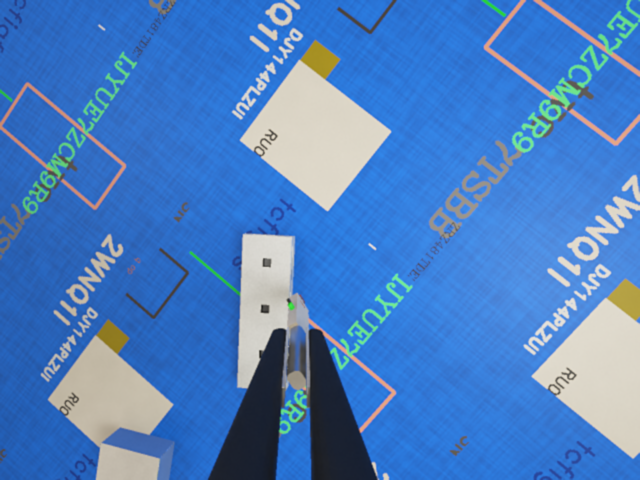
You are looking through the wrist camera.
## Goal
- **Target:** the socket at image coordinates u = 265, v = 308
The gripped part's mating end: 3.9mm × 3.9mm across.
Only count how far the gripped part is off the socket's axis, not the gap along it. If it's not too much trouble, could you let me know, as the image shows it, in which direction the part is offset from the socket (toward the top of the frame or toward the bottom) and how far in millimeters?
Toward the top of the frame, 7 mm

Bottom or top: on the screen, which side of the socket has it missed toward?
top

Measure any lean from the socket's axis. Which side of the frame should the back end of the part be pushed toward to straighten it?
Left

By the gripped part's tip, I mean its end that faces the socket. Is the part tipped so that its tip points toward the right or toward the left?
Its tip points toward the left.

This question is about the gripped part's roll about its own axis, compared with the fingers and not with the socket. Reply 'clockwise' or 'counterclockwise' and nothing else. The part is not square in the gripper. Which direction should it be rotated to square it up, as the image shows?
clockwise

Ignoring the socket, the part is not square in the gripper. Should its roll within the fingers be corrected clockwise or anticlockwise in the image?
Clockwise

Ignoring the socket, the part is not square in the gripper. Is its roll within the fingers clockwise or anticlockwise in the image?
Anticlockwise

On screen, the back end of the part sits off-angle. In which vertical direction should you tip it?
Up

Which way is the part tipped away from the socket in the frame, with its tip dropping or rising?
rising

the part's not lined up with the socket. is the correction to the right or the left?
to the left

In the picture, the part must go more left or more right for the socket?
More left

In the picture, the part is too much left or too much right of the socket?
Too much right

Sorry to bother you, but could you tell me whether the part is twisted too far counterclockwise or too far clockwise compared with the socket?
Counterclockwise
